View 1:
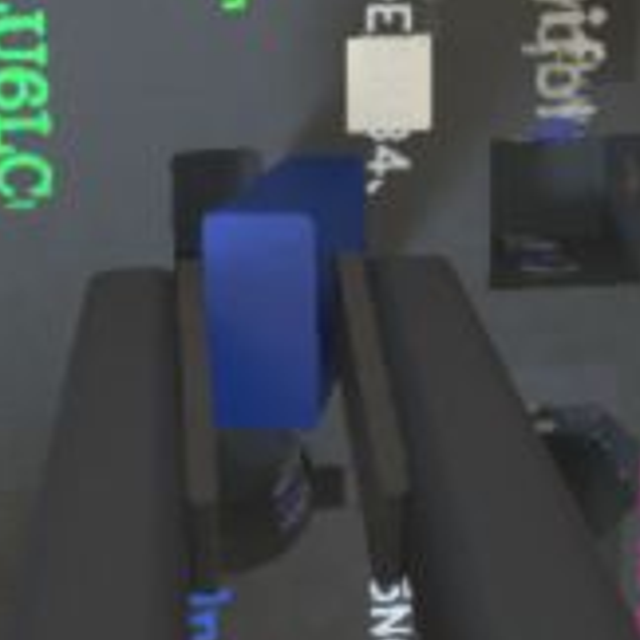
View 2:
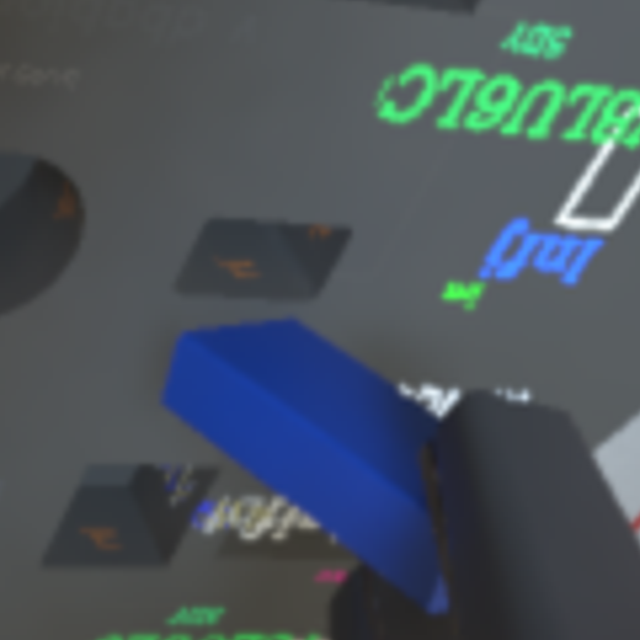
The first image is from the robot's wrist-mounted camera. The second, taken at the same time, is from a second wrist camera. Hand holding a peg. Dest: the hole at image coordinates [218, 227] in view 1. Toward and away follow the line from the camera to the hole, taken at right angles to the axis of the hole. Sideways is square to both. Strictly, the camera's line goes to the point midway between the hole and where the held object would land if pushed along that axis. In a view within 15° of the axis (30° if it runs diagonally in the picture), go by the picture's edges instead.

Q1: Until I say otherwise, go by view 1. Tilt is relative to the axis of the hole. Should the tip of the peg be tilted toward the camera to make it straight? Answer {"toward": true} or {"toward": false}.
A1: {"toward": true}

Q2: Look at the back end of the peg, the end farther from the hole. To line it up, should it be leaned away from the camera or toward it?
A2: Away

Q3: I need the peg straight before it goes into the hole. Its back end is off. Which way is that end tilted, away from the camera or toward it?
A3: Toward the camera.

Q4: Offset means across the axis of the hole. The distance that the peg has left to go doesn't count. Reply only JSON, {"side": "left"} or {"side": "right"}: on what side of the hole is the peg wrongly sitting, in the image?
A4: {"side": "right"}

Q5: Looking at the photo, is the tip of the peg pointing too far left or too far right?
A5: It's pointing too far right.

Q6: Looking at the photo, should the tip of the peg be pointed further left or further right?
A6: It should be pointed further left.

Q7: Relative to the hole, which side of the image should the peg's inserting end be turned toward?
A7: Left
